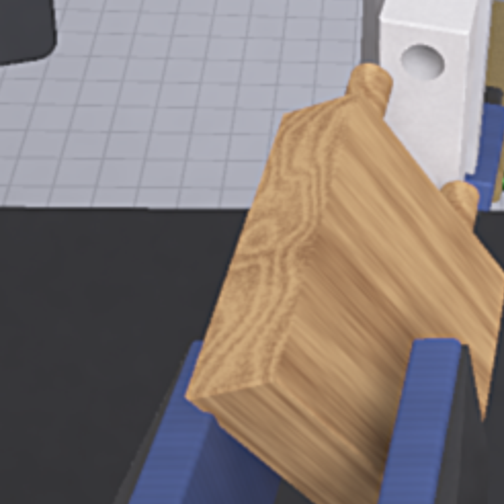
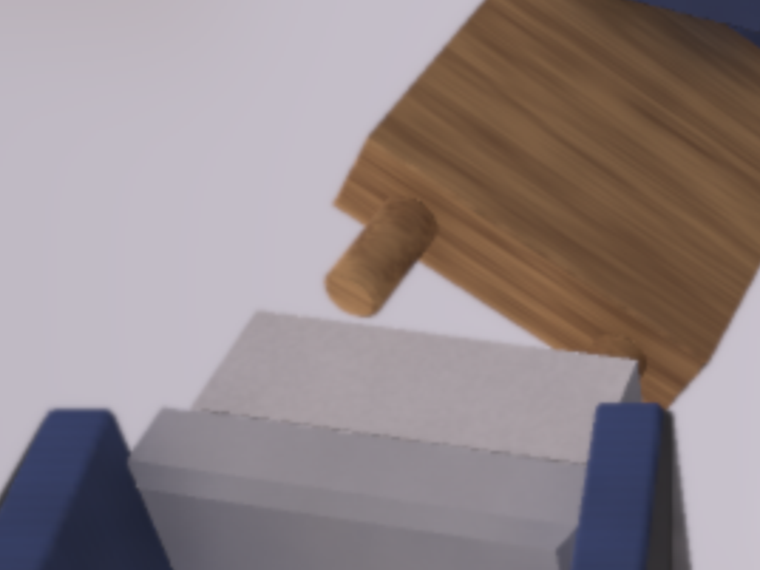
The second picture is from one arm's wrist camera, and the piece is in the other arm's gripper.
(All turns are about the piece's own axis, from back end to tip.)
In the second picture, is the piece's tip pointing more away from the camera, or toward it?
Toward
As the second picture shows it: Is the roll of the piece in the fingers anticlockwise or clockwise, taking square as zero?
Clockwise
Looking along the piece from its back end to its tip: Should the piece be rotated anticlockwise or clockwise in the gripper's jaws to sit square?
Clockwise
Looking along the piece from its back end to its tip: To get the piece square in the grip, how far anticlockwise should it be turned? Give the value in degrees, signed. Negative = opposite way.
-21
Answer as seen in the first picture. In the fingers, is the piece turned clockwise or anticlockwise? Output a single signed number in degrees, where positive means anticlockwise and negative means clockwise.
21
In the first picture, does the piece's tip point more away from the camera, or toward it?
Away
